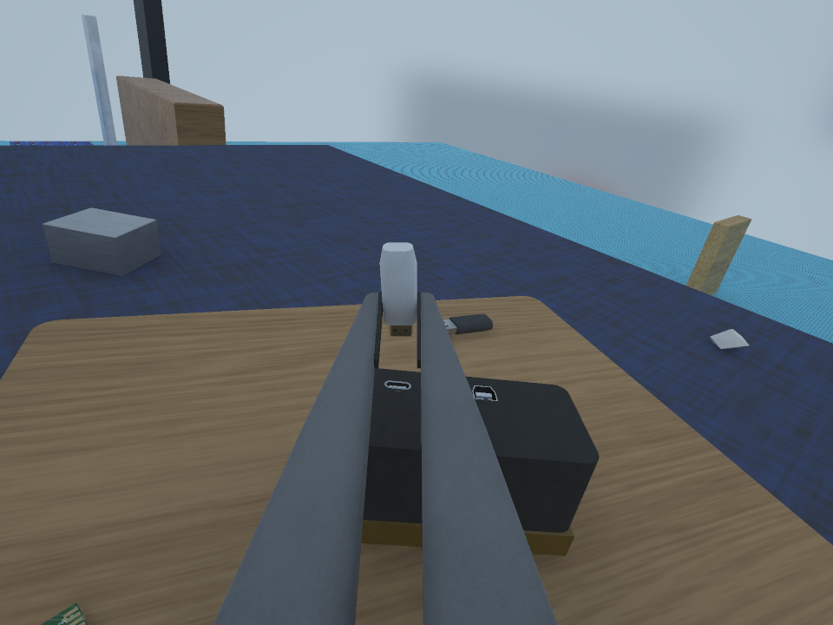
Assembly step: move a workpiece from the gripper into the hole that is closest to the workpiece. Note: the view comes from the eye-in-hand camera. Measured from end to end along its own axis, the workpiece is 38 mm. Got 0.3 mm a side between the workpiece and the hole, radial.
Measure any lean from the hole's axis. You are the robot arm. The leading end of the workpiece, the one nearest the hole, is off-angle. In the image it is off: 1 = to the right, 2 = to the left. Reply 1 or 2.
1

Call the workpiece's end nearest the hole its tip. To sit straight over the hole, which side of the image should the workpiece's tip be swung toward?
Left

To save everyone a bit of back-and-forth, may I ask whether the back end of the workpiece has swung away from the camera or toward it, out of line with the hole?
Toward

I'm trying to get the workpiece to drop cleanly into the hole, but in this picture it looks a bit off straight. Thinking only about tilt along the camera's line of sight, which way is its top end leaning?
Toward the camera

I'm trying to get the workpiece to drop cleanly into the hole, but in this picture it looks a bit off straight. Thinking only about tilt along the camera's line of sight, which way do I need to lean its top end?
Away from the camera

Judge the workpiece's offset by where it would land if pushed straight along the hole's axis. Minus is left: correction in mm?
1.5 mm

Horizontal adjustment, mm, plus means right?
1.5 mm

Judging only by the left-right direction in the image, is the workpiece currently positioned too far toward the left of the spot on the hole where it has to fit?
Yes

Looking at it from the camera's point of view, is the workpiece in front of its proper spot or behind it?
front
